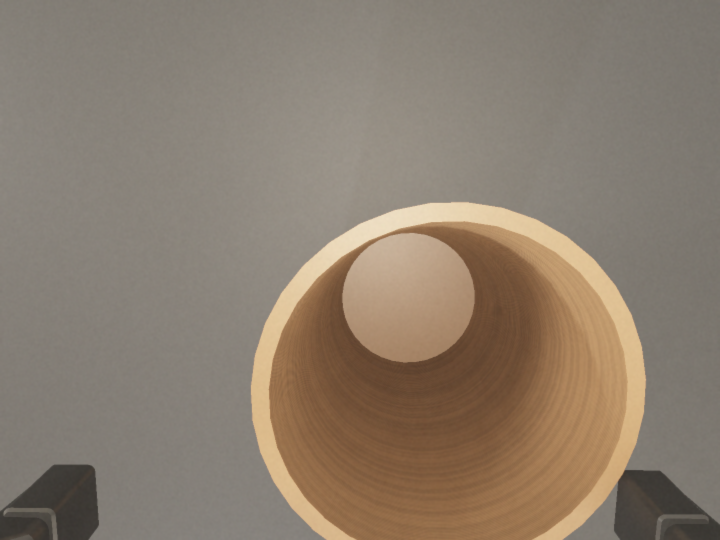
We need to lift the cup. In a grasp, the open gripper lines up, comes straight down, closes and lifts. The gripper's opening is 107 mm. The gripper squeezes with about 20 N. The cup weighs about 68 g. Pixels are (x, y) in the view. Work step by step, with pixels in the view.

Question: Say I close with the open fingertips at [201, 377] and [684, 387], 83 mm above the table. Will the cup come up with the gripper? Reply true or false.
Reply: Way in: clear.
The fingers overlap it by 14 mm from their tips.
Width at the pads: 75 mm
Once gripped, the pads press on it head-on.
Weight: about 68 g
Center of mass: [420, 330], 6 mm horizontally from the middle of where it's gripped
The pads can hold that.
Answer: true
